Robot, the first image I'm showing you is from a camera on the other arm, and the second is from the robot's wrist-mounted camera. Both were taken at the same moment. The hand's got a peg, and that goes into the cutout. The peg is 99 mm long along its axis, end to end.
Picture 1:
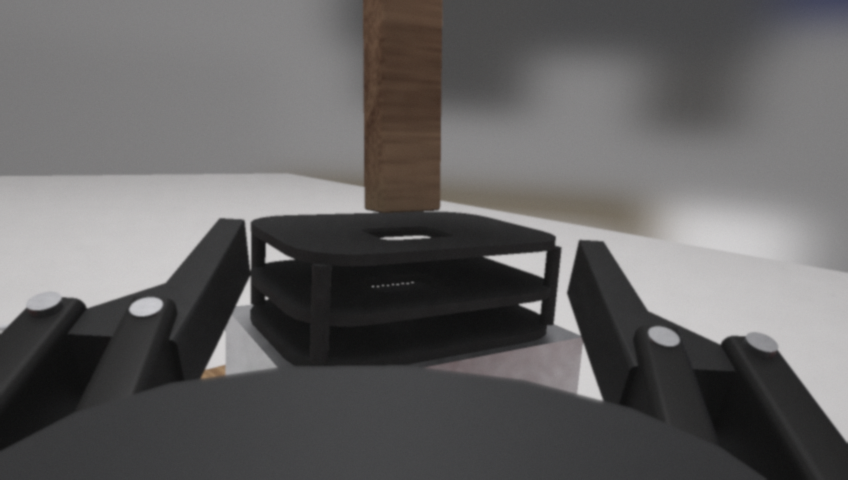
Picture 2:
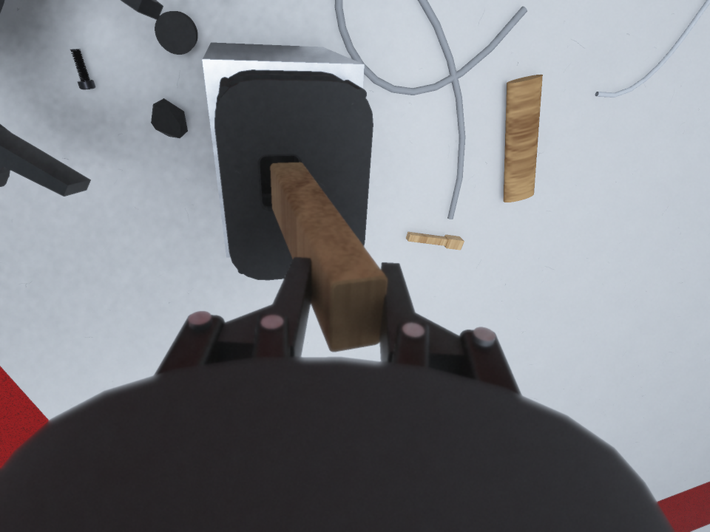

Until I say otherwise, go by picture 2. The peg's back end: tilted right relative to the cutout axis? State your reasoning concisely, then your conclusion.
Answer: Tip at (287, 186)
50 mm back along its center line: (313, 234)
If it were straight, that would be at (304, 237)
The difference has a component of 9.9 px right
At about 2.92 px/mm, that's 9.9 / 2.92 = 3.4 mm
Its back end leans asin(3.4 / 50) = 4° that way, so its tip points left
So: Yes

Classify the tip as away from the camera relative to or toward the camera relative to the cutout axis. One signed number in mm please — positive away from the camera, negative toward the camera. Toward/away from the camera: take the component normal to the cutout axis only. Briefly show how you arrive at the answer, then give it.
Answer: Picture 2: tip at (287, 186), cutout at (280, 183)
Picture 1: tip at (402, 210), cutout at (407, 232)
Let g be the gap along the axis, d the offset away from picture 2's camera, and s the offset to the right in picture 2
s ≈ 2.4 mm
In picture 2 it looks 2.1 mm out along the axis: 0.35 g + 0.94 d - 0.02 s = 2.1
In picture 1 it looks 7.3 mm out along the axis: 0.98 g + 0.12 d + 0.12 s = 7.3
Solving: g = 7.2 mm, d = -0.4 mm
So: -0.4
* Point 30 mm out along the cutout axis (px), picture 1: (412, 139)
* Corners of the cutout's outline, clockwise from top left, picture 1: (361, 229), (425, 226), (453, 235), (386, 239)
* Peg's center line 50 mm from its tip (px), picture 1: (402, 51)
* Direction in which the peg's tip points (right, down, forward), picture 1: [-0.01, 0.99, 0.14]
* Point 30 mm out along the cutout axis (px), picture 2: (288, 209)
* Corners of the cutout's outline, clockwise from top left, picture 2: (259, 157), (299, 156), (300, 207), (262, 209)
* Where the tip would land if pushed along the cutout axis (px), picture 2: (285, 181)
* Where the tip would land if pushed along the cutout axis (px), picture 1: (401, 231)

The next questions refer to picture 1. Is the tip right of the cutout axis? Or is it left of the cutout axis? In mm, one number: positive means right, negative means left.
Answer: -2.0

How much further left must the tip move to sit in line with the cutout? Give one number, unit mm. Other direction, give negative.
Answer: -2.0

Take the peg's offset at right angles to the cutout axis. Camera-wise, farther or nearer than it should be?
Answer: Farther

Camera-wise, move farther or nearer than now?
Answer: Nearer
